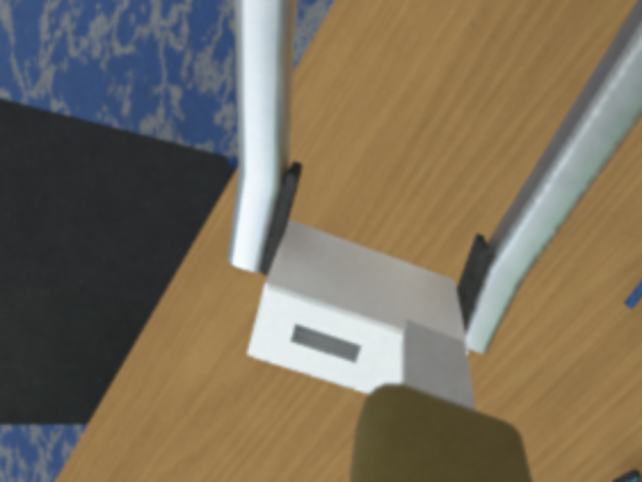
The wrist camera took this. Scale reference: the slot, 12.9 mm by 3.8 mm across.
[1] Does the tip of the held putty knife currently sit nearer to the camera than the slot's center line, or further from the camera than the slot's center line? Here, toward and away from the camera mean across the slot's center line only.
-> Nearer
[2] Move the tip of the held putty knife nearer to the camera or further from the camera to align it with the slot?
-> Further
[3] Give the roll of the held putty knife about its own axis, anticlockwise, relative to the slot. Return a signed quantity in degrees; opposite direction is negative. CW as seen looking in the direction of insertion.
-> -2
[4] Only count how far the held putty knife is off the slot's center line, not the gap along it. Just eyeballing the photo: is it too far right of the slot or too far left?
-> It's too far right.
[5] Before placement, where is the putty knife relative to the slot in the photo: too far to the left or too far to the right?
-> It's too far to the right.
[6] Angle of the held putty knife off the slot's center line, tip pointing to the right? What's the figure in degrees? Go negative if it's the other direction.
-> 1
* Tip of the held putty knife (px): (433, 332)
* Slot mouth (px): (326, 343)
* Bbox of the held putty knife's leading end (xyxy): [404, 319, 462, 344]
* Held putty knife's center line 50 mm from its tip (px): (441, 462)
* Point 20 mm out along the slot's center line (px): (319, 382)
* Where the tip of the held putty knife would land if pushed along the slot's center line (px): (429, 290)
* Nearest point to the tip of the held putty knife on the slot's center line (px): (318, 391)
